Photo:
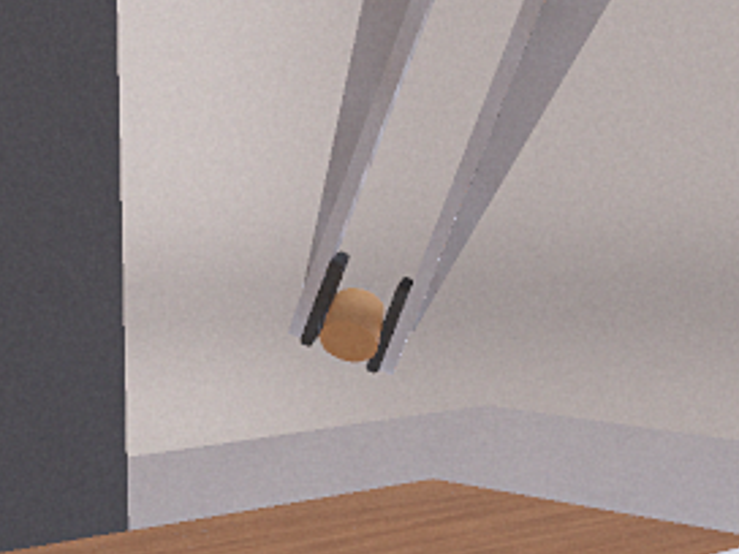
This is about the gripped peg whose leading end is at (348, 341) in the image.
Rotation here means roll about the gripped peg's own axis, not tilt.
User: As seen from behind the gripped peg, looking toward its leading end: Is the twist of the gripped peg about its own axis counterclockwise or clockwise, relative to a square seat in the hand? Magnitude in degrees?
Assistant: 6° clockwise
